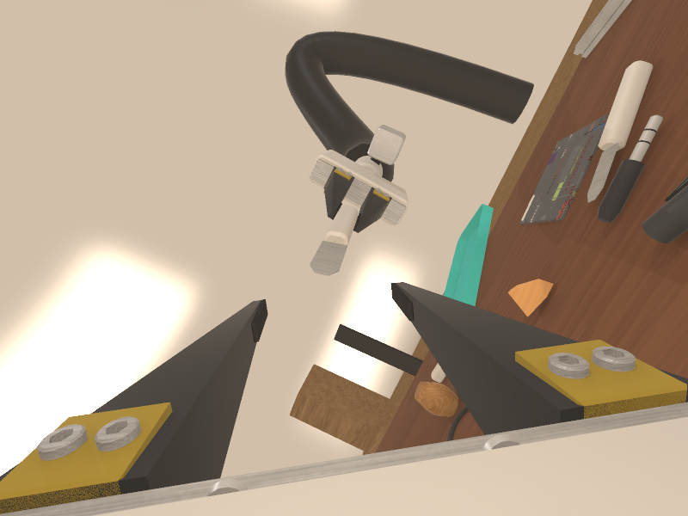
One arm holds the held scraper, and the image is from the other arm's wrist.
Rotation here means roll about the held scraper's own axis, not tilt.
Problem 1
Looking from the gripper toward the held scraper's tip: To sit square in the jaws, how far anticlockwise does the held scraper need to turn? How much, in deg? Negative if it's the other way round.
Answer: 18

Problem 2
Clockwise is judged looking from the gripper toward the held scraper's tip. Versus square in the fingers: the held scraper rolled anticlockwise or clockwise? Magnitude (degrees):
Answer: Clockwise, 18°

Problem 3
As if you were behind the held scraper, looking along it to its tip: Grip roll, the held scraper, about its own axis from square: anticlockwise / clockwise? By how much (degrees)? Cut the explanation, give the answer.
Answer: Clockwise, 18°
